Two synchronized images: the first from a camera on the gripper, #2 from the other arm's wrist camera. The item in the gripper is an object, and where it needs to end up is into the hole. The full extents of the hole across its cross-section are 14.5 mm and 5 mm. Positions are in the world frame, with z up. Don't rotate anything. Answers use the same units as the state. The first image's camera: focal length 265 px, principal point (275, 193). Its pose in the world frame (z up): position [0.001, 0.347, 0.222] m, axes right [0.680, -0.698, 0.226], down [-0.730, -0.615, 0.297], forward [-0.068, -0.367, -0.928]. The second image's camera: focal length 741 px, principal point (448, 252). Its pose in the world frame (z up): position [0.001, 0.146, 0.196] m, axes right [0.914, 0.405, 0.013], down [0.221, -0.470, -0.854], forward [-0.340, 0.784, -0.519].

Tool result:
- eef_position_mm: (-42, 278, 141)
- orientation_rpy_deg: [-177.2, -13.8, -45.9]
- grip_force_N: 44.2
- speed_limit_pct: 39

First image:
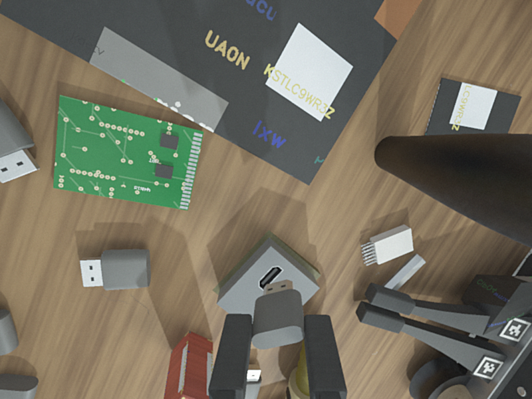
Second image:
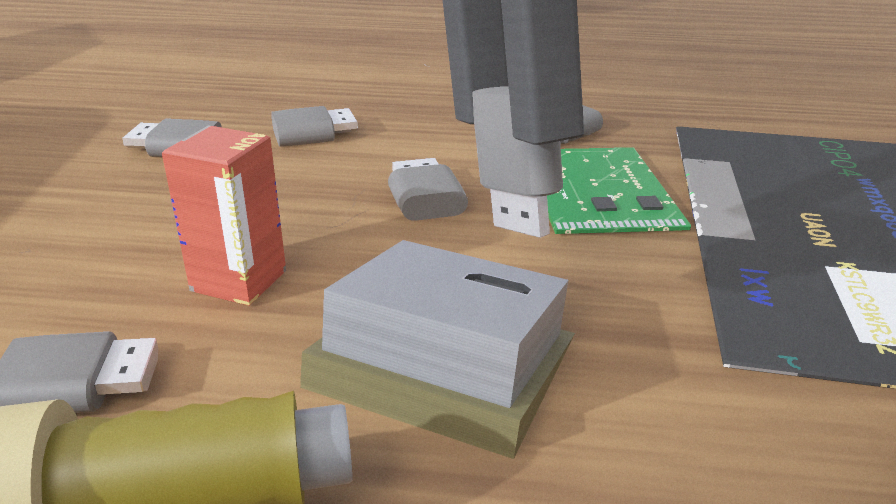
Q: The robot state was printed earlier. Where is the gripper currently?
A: (-42, 278, 141)
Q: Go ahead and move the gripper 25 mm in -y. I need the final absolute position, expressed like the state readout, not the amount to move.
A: (-42, 253, 141)
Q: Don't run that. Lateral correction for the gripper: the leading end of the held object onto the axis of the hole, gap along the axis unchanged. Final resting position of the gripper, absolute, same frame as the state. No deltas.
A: (-46, 278, 141)
